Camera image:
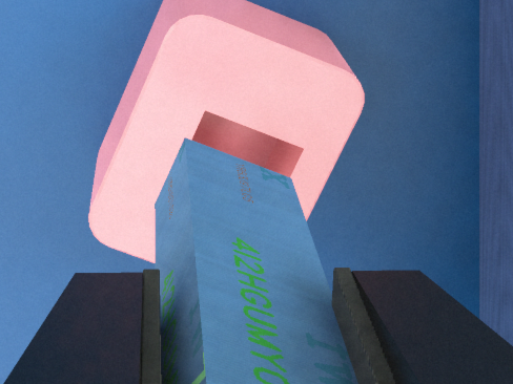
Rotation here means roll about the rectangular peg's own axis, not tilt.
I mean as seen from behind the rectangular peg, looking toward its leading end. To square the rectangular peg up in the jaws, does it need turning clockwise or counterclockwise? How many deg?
Counterclockwise, 23°
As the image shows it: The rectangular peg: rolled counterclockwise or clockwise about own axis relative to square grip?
Clockwise
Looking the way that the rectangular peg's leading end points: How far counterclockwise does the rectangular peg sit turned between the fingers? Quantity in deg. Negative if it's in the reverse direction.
-23
